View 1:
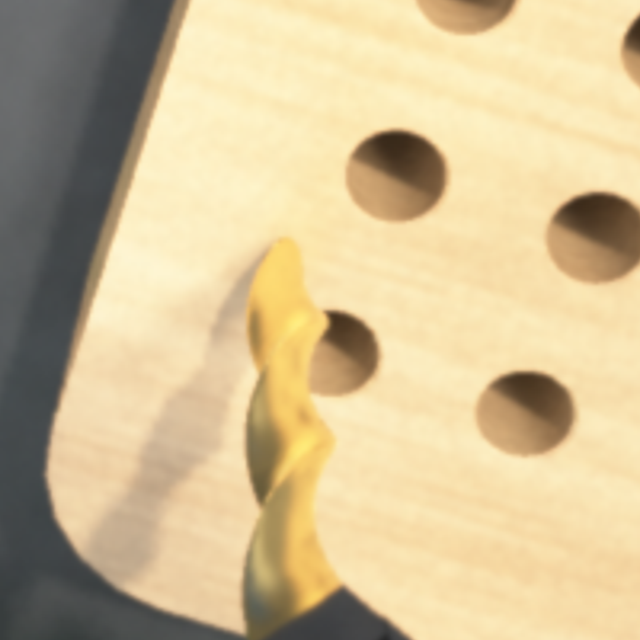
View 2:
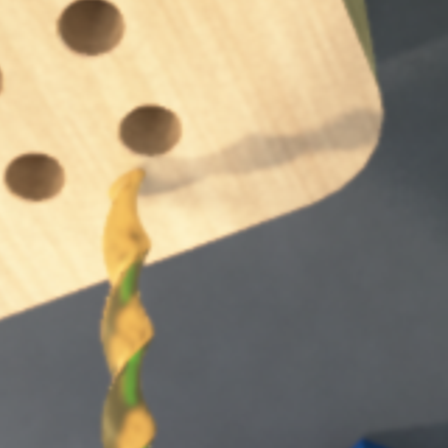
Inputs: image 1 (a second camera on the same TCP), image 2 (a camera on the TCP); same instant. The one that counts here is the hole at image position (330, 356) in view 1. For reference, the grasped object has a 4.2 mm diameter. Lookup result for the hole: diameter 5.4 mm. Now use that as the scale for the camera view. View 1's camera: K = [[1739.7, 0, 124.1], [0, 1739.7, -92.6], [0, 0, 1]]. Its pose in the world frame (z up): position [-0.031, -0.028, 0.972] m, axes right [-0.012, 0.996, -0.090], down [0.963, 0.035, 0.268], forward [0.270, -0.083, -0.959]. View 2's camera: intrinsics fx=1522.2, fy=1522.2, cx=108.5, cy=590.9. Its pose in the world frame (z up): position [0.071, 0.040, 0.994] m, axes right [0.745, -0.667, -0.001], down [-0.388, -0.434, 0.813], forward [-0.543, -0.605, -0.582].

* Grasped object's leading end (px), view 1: (286, 271)
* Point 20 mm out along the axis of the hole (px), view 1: (340, 590)
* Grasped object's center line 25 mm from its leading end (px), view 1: (294, 569)
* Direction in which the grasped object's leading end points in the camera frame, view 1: [0.08, -0.28, 0.96]
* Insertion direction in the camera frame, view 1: [0.09, -0.27, 0.96]
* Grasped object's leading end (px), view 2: (126, 183)
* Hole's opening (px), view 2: (151, 132)
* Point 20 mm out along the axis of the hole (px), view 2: (154, 296)
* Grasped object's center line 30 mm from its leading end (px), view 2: (129, 435)
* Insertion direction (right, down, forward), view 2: [0.00, -0.81, 0.58]
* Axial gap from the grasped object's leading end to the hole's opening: 0.2 mm
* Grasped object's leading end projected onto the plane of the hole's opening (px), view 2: (126, 182)
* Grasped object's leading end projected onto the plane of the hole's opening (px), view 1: (286, 270)
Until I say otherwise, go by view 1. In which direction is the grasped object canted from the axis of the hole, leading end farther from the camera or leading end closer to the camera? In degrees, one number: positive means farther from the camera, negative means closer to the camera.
-1
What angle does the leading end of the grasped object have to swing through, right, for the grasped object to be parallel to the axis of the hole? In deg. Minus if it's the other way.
1
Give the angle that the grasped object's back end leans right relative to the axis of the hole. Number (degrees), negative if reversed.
1
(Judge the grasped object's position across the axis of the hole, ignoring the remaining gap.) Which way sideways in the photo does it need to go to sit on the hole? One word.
right
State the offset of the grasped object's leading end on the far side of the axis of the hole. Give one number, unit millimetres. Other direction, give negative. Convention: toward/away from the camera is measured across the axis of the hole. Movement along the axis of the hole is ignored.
-5.2
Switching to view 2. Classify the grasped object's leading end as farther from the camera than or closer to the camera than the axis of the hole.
Farther
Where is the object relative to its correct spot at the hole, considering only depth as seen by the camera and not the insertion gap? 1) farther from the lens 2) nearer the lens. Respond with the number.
1
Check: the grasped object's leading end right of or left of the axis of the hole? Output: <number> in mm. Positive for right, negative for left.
-2.2
